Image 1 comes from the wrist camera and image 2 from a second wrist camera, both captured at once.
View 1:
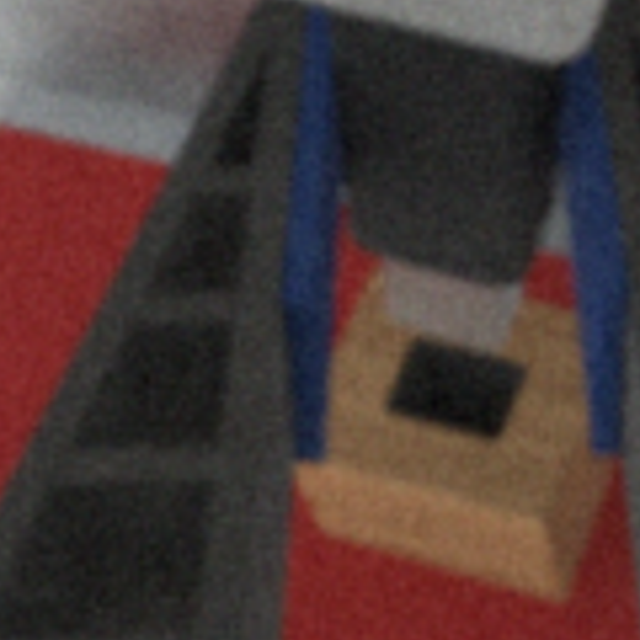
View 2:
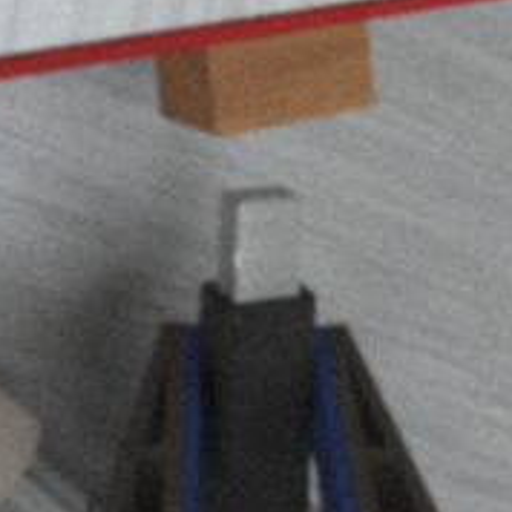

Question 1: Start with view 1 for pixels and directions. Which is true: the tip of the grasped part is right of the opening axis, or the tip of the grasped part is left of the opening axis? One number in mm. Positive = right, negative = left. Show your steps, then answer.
Tip at (455, 305), opening at (455, 388)
Gap along the axis ≈ 10.1 mm
Pushed straight in, it lands at (475, 373)
Its miss has a component of 23.4 px right
Scale that way ≈ 12.96 px/mm
Offset = 23.4 / 12.96 = 1.8 mm
So: 1.8

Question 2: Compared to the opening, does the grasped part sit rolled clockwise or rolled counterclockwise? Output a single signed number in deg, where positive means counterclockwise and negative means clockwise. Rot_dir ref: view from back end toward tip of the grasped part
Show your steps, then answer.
Across its tip, its midline runs from (402, 290) to (509, 321)
Matched to the opening, that would run from (403, 289) to (508, 322)
So it's rolled about 2° counterclockwise
So: 2

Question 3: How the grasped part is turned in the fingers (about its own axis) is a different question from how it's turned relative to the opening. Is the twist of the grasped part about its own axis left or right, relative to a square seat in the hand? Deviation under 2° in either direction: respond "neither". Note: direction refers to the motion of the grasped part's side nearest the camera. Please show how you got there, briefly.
Across its tip, its midline runs from (402, 290) to (509, 321)
Square in the fingers, that would run from (399, 307) to (512, 304)
So it's rolled about 20° left
So: Left

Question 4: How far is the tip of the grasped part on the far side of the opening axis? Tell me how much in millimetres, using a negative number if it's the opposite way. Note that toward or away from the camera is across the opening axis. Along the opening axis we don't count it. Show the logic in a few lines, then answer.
View 1: tip at (455, 305), opening at (455, 388)
View 2: tip at (261, 193), opening at (265, 112)
Let g be the gap along the axis, d the offset away from view 1's camera, and s the offset to the right in view 1
s ≈ 1.8 mm
In view 1 it looks 5.7 mm out along the axis: 0.5 g + 0.87 d - 0.01 s = 5.7
In view 2 it looks 9.8 mm out along the axis: 0.98 g - 0.18 d - 0.03 s = 9.8
Solving: g = 10.2 mm, d = 0.7 mm
So: 0.7
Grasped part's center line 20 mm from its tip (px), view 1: (451, 142)
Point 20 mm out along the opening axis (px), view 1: (411, 248)
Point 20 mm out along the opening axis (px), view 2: (283, 272)
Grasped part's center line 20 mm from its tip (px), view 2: (255, 352)
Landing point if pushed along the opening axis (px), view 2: (251, 112)

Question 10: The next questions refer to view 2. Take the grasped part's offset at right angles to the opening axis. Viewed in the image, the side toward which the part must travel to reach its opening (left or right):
Right

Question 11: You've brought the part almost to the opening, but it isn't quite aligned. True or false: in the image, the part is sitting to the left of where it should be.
True

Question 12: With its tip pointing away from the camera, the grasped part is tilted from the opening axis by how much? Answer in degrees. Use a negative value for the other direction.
0

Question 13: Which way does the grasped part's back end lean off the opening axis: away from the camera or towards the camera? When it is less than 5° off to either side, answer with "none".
none
